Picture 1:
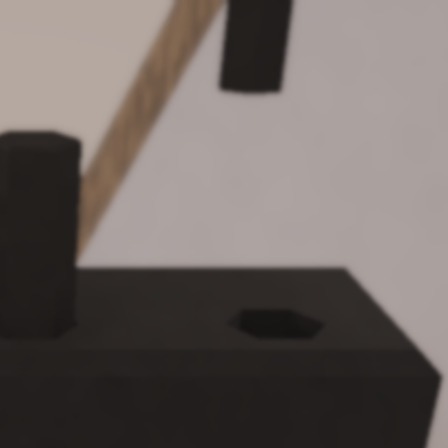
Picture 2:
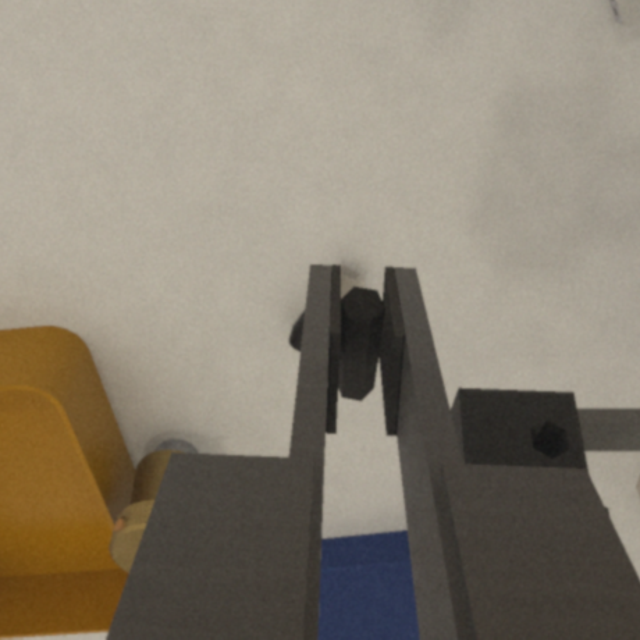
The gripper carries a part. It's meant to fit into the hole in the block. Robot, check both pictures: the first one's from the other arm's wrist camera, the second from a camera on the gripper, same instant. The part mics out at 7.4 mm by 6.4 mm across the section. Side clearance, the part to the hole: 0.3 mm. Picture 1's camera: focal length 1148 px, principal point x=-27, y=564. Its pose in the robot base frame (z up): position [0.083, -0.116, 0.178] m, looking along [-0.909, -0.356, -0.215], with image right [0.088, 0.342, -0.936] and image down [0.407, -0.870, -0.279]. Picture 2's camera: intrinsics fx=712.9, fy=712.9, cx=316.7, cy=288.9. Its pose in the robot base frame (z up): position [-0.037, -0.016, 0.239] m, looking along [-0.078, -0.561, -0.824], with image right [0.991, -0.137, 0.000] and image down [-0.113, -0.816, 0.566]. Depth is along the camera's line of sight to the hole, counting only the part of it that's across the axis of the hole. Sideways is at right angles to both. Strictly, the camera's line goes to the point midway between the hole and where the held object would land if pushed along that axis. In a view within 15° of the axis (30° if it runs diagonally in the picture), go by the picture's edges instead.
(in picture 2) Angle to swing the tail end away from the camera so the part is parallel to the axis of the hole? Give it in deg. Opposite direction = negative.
-0.2
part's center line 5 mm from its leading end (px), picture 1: x=255, y=37
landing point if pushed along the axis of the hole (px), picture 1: x=236, y=200
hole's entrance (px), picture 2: x=549, y=439
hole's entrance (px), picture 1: x=275, y=324
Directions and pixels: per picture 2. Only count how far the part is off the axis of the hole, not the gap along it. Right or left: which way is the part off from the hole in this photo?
It's off to the left.
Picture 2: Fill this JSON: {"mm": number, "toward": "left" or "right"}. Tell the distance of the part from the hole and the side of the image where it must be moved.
{"mm": 37.5, "toward": "right"}
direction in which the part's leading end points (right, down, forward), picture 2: [0.00, 0.58, 0.82]
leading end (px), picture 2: x=354, y=385
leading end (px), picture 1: x=249, y=90
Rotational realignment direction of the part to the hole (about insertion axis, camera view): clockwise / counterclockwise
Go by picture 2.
clockwise
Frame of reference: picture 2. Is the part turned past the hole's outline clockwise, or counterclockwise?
counterclockwise
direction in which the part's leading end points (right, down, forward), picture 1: [0.00, 0.85, 0.52]
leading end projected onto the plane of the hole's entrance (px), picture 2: x=352, y=411
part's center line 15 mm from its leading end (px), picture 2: x=358, y=343
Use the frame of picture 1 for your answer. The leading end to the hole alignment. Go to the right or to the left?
right
